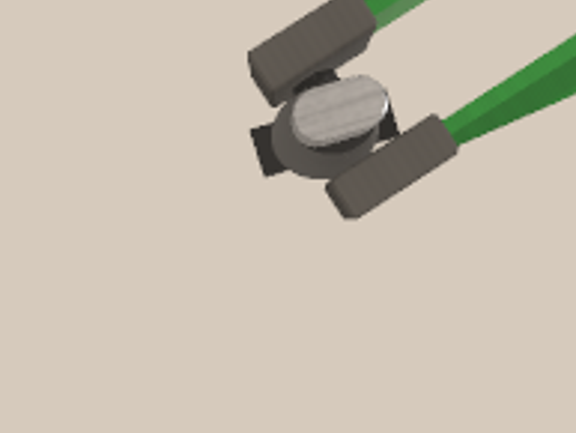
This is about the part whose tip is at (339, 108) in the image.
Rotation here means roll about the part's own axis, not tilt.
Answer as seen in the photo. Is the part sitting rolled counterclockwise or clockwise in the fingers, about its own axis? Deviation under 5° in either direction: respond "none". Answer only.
clockwise
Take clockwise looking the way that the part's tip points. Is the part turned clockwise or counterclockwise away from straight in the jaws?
counterclockwise
